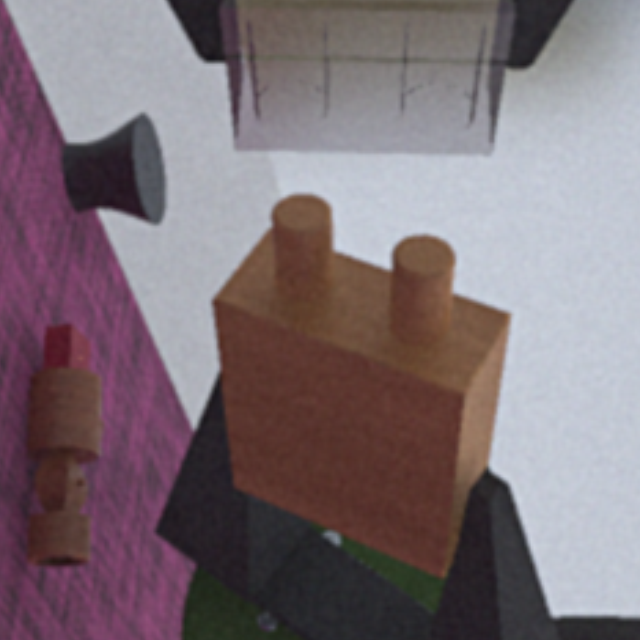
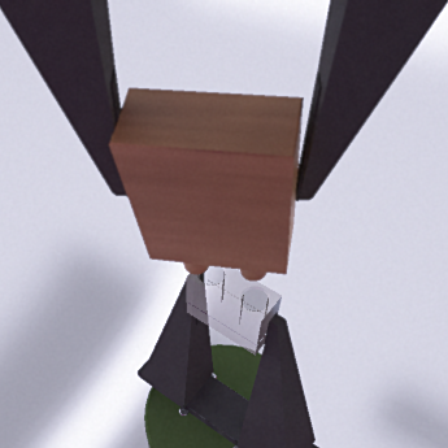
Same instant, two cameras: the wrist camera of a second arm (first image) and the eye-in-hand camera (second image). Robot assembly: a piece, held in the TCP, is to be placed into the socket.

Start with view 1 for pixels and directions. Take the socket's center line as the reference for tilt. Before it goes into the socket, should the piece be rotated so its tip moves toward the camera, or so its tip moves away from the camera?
It should be rotated so its tip moves toward the camera.
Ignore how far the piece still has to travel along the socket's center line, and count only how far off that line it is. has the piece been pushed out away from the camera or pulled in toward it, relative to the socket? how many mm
pulled in toward the camera, 6.0 mm
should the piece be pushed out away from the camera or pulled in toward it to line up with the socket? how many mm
pushed out away from the camera, 6.0 mm
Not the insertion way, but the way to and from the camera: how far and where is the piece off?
6.0 mm too close to the camera
